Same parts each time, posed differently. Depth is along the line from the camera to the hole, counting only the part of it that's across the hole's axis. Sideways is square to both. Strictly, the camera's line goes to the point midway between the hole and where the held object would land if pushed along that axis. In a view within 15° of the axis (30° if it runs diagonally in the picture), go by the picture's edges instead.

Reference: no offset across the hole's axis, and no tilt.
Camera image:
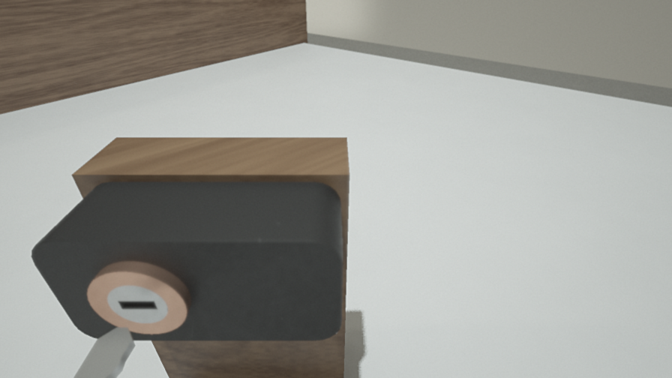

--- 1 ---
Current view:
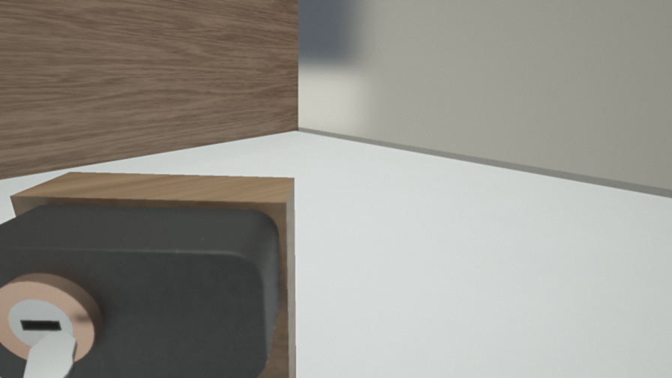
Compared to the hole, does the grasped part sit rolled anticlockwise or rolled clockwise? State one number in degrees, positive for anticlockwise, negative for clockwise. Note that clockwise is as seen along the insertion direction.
-7
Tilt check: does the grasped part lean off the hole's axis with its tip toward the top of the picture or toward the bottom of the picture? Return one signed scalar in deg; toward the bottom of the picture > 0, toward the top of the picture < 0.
-29
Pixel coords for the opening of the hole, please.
(41, 325)

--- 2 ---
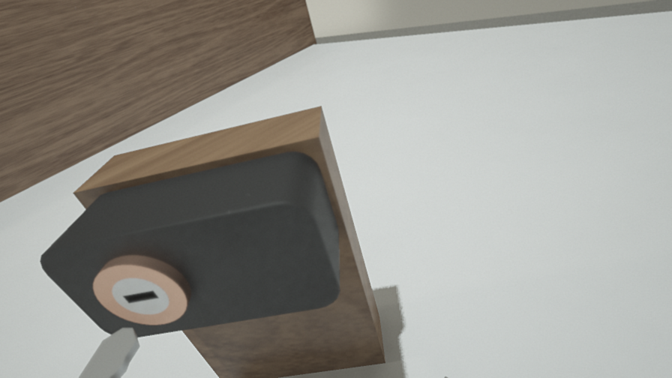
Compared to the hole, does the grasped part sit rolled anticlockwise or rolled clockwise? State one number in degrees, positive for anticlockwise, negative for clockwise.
-10
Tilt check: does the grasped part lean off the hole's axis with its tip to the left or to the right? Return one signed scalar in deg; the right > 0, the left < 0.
2
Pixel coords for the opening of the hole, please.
(141, 296)

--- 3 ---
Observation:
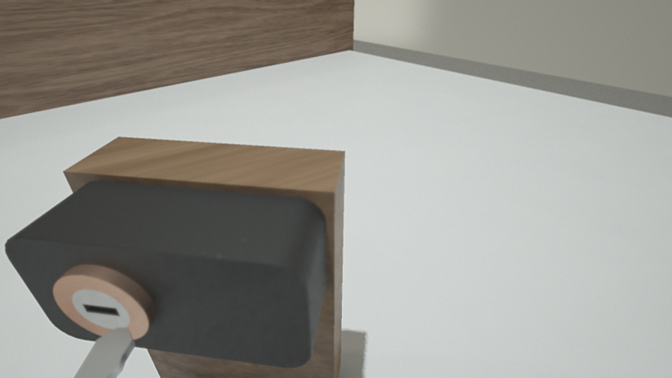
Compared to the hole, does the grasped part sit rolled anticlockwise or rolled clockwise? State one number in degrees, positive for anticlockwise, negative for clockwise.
0
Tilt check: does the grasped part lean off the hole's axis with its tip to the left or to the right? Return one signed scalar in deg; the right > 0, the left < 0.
-7
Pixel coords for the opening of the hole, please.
(101, 310)

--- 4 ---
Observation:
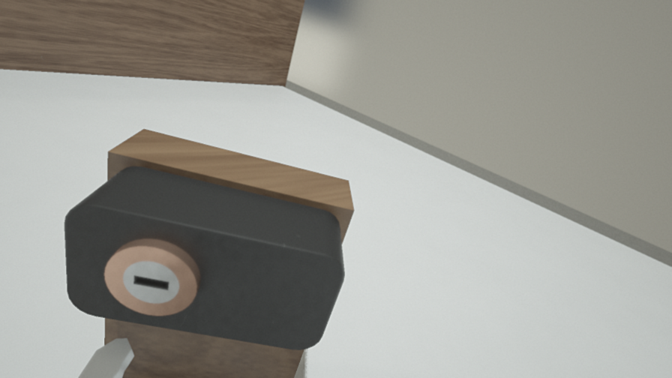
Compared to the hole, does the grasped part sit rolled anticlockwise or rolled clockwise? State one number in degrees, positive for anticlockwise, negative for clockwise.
16
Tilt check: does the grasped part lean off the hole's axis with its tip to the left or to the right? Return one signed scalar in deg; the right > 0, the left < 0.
0
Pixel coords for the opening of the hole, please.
(151, 282)

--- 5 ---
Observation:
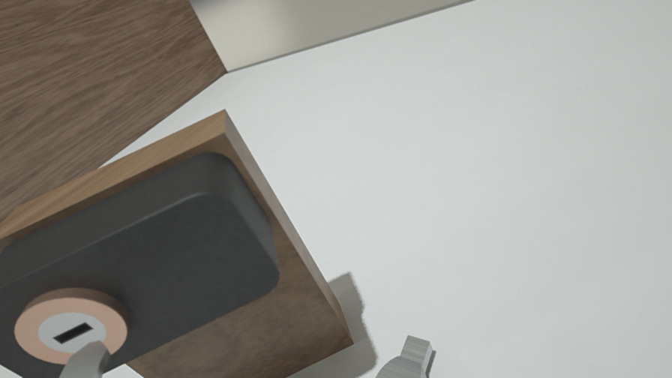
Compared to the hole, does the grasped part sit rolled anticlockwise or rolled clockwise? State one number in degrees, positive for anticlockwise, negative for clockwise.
-17
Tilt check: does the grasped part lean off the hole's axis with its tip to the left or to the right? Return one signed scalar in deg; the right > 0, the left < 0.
3
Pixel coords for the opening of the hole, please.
(73, 333)

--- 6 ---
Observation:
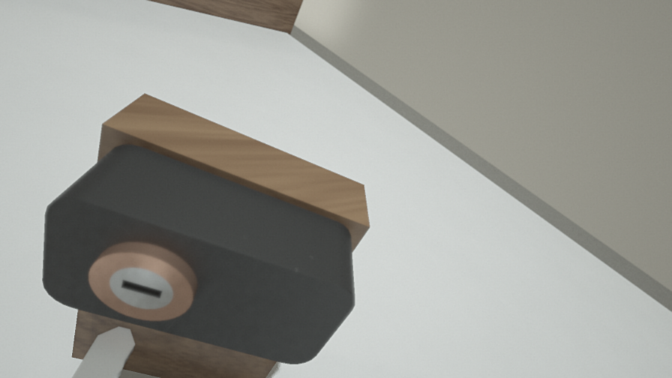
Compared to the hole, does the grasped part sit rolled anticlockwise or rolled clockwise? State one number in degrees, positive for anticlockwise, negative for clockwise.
1
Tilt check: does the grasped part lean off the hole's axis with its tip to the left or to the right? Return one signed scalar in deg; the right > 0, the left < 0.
0
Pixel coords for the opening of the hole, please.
(141, 289)

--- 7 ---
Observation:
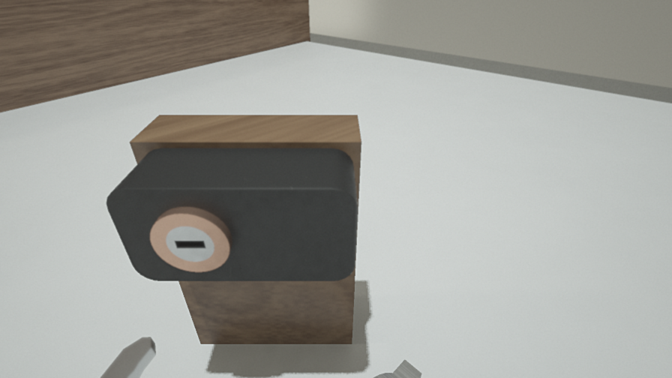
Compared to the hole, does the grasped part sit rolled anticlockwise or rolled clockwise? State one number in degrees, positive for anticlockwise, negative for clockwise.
16
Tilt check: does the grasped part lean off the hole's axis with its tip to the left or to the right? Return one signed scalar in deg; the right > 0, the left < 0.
11
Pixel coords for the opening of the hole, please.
(190, 244)
